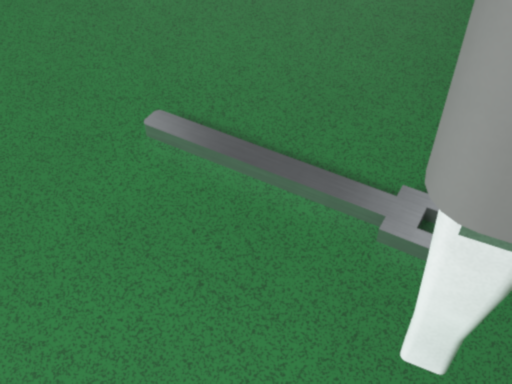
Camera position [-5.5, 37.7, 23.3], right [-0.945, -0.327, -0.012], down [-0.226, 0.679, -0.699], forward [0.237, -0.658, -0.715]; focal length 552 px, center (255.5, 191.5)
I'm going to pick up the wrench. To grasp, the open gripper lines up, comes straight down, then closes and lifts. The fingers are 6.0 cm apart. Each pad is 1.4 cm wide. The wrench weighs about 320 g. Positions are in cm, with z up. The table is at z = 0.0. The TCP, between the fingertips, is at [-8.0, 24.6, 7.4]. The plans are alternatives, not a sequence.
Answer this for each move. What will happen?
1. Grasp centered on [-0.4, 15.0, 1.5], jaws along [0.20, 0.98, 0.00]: The fingers miss it, and close on air.
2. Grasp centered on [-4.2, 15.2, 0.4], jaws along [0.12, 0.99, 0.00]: It's held firmly, and lifts cleanly.
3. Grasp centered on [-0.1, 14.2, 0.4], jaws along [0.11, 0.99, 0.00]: It's held firmly, and lifts cleanly.
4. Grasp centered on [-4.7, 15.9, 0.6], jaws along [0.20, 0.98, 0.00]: It's held firmly, and lifts cleanly.
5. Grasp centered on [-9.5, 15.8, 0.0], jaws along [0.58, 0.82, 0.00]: A finger hits the wrench on the way in.
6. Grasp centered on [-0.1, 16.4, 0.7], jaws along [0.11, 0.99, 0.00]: It's held firmly, and lifts cleanly.
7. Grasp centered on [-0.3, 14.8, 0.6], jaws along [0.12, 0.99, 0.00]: It's held firmly, and lifts cleanly.
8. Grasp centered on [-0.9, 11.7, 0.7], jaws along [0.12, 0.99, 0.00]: A finger hits the wrench on the way in.
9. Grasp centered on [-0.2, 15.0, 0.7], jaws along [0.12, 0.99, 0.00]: It's held firmly, and lifts cleanly.
